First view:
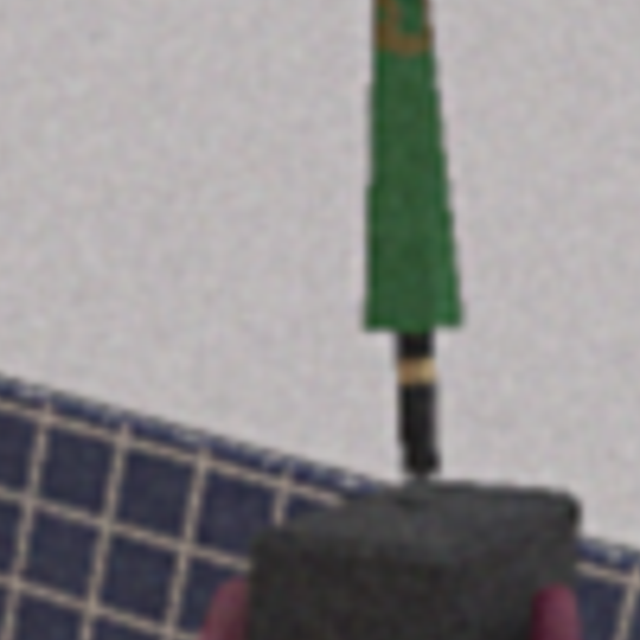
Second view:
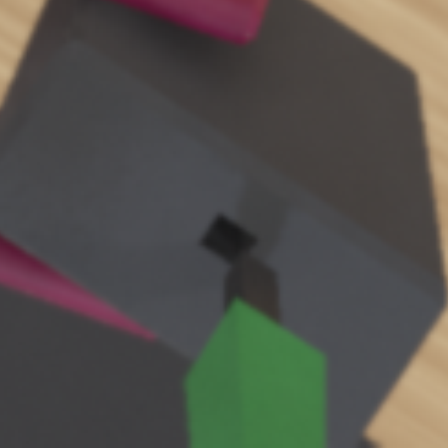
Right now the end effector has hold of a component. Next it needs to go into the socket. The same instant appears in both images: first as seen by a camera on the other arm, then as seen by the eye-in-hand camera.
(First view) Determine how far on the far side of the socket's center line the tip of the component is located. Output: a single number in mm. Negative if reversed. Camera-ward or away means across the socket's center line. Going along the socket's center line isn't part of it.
2
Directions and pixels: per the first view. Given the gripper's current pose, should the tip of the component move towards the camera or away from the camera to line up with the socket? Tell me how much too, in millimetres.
Towards, 2 mm
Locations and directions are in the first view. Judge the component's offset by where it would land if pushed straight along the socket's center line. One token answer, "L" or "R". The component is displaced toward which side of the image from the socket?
R
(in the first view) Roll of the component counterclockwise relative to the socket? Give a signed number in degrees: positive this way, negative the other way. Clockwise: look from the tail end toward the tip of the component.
0
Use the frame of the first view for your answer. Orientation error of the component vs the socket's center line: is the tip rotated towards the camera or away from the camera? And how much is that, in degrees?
Towards, 3 degrees
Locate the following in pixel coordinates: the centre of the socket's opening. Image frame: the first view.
(410, 504)
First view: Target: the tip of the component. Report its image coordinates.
(420, 474)
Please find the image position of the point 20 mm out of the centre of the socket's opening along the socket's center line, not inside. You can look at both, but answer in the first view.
(420, 282)
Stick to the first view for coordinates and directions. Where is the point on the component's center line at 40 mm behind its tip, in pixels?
(403, 35)
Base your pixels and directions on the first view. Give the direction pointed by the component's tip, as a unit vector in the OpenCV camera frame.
[0.04, 1.00, 0.04]
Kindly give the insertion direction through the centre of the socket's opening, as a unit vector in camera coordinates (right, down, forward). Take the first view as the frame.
[-0.05, 1.00, 0.08]
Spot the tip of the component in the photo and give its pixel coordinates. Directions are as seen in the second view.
(250, 273)
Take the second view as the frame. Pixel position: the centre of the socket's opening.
(228, 241)
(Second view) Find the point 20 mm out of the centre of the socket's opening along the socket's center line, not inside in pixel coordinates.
(212, 405)
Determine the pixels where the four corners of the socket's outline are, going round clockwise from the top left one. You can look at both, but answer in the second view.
(218, 212), (258, 238), (238, 269), (198, 243)
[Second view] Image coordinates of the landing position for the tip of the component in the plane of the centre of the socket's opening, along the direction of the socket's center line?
(252, 256)
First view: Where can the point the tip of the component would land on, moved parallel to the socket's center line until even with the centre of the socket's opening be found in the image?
(419, 500)
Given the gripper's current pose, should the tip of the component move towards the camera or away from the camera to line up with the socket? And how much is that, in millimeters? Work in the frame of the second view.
Towards, 1 mm
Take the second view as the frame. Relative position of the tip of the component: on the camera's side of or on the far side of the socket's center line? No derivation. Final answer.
Far side
